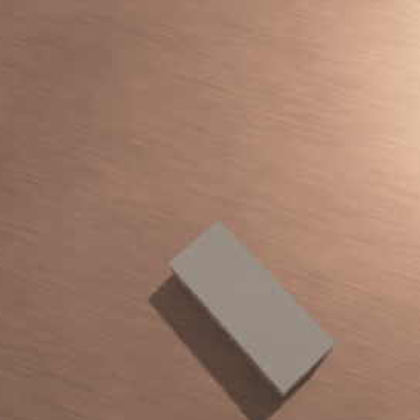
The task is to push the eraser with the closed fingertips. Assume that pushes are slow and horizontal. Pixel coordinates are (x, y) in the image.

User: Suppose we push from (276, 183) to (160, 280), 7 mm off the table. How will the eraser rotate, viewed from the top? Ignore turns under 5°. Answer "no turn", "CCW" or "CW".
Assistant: CCW
